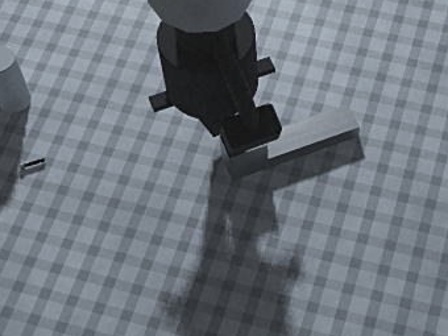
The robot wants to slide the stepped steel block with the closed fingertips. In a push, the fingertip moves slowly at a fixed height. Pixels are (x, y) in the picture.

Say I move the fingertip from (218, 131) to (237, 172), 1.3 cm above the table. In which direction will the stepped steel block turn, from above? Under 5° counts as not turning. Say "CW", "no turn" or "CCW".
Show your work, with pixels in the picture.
In the picture, it goes mostly down.
The center of mass is at (276, 143).
The push's line passes left of the center of mass.
Pushing down, left of the center of mass, turns it counterclockwise.
Answer: CCW
